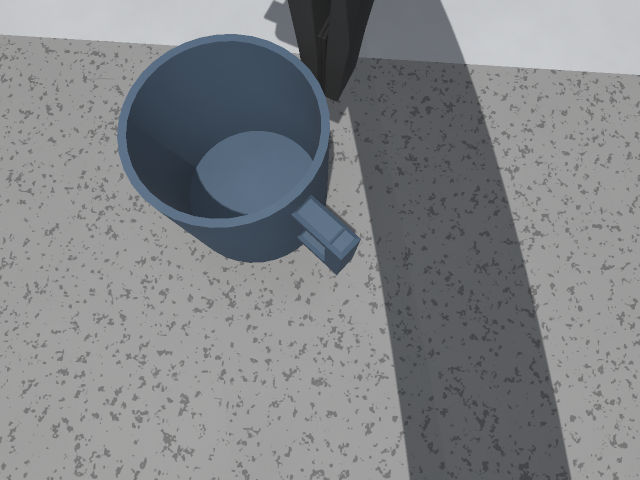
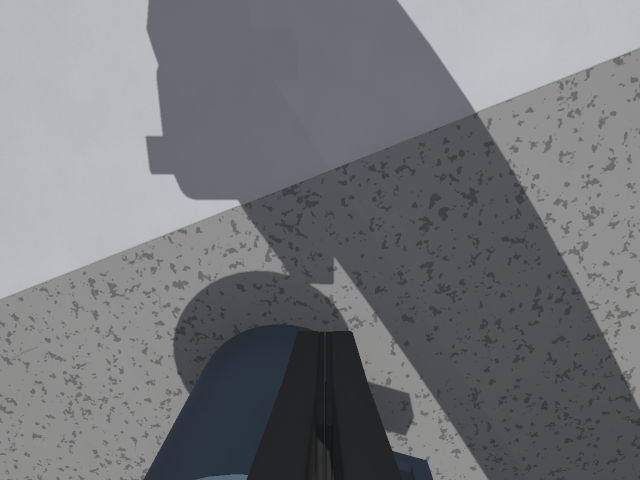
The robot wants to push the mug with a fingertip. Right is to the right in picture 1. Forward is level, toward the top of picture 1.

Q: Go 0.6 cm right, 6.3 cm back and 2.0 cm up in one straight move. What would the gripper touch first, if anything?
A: The mug
